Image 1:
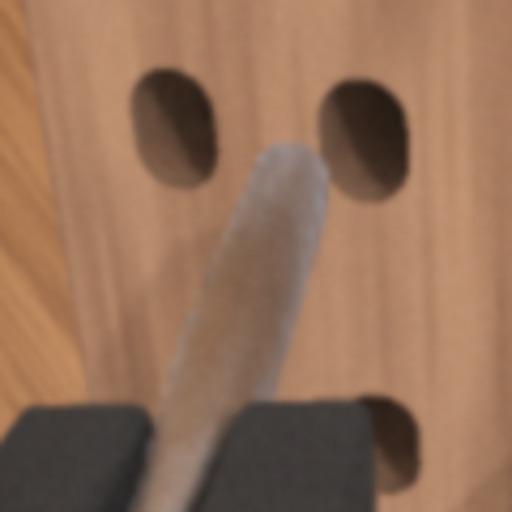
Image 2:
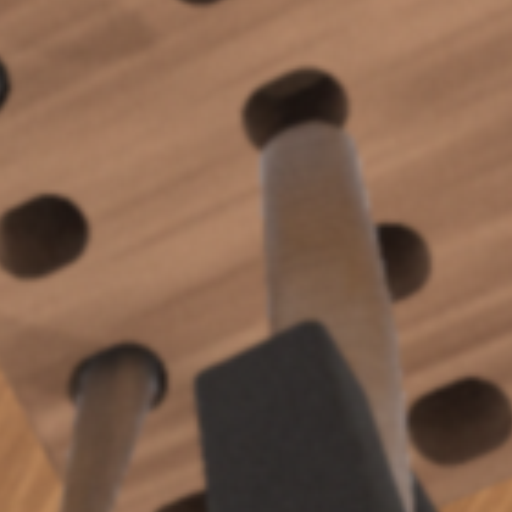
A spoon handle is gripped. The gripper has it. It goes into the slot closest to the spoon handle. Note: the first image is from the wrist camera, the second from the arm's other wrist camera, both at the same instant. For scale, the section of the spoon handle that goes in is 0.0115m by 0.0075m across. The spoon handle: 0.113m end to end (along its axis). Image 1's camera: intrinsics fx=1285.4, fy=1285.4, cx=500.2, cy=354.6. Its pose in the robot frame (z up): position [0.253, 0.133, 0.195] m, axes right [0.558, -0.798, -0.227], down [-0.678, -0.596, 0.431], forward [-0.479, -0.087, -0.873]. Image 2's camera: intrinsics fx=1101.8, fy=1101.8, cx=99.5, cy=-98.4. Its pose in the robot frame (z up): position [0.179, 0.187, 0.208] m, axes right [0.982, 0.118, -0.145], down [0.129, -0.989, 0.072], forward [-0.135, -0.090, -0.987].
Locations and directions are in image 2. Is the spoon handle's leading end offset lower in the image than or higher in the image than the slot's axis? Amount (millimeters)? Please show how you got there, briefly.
Leading end at [305, 141], slot at [294, 113]
Gap along the axis ≈ 18.5 mm
Pushed straight in, it lands at [300, 102]
Its miss has a component of 11.4 px toward the top of the picture
Scale that way ≈ 7.19 px/mm
Offset = 11.4 / 7.19 = 1.6 mm
=> 1.6 mm higher

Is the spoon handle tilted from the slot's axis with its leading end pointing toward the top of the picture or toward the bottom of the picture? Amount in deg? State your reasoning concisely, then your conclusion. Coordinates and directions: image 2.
Leading end at [305, 141]
30 mm back along its center line: [327, 302]
If it were straight, that would be at [318, 233]
The difference has a component of 72.2 px toward the bottom of the picture
At about 10.37 px/mm, that's 72.2 / 10.37 = 7.0 mm
Its back end leans asin(7.0 / 30) = 13° that way, so its leading end points toward the top of the picture
=> 13 deg up

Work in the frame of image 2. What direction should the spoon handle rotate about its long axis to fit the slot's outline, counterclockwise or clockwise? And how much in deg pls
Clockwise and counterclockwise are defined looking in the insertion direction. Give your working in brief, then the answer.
Across its leading end, its midline runs from [278, 148] to [333, 133]
Matched to the slot, that would run from [280, 152] to [332, 129]
So it's rolled about 8° clockwise
=> 8 deg counterclockwise

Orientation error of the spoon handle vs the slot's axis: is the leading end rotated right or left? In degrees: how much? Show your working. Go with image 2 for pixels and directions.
Leading end at [305, 141]
30 mm back along its center line: [327, 302]
If it were straight, that would be at [318, 233]
The difference has a component of 10.6 px right
At about 10.87 px/mm, that's 10.6 / 10.87 = 1.0 mm
Its back end leans asin(1.0 / 30) = 2° that way, so its leading end points left
=> 2 deg left

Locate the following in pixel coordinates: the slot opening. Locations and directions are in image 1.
[363, 142]

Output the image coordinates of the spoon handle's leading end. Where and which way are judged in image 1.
[296, 179]

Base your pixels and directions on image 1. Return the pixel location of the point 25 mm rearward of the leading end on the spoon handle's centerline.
[255, 293]

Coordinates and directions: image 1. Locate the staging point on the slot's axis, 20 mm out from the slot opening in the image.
[301, 197]

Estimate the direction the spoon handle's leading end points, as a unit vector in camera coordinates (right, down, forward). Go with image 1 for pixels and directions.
[0.01, -0.51, 0.86]

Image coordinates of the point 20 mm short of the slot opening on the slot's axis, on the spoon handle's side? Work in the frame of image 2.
[300, 157]

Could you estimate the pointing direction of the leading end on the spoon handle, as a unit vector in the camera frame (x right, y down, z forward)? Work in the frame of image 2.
[0.11, -0.30, 0.95]

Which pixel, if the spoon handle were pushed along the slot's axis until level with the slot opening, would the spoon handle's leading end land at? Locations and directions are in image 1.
[354, 129]

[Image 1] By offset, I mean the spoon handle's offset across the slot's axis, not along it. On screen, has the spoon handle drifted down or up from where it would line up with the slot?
Up

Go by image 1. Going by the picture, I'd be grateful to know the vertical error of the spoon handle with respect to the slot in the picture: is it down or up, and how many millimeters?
Up, 1.4 mm
